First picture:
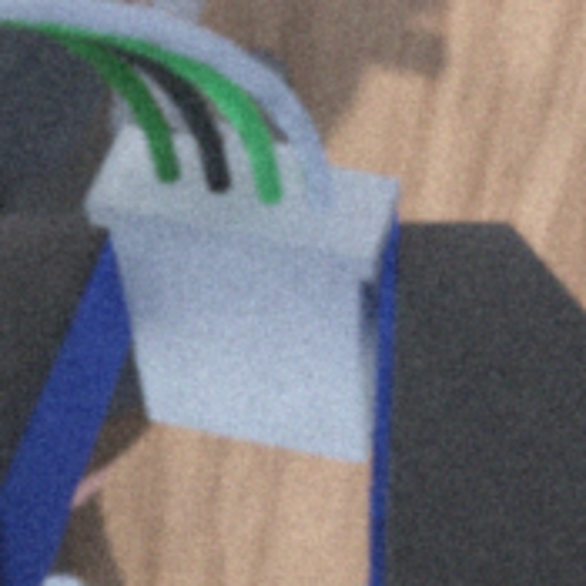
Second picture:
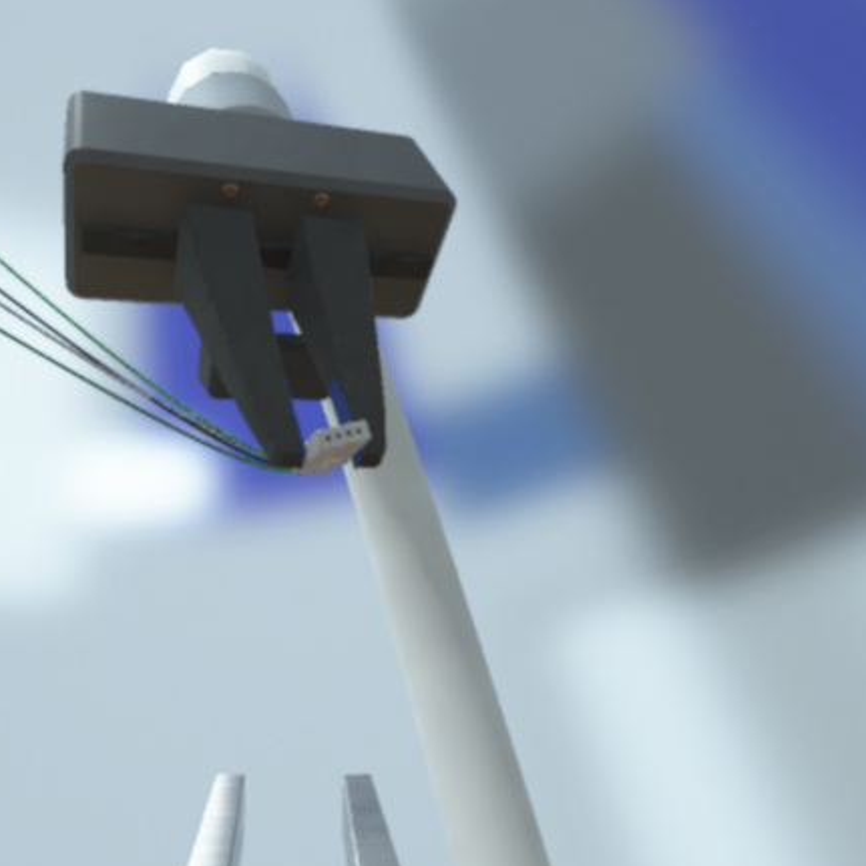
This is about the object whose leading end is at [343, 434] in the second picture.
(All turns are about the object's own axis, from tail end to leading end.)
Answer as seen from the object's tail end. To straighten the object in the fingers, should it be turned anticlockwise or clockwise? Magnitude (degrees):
13 degrees anticlockwise

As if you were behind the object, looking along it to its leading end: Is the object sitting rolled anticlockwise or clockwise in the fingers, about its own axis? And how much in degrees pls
13 degrees clockwise
